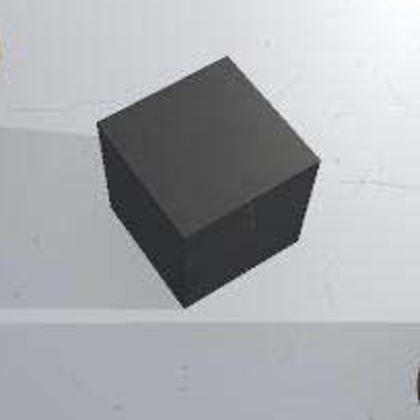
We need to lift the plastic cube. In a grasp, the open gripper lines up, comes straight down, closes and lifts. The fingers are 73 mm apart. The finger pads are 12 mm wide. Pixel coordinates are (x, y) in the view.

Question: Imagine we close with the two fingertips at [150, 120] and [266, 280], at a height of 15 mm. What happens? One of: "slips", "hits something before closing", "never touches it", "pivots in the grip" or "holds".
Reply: holds
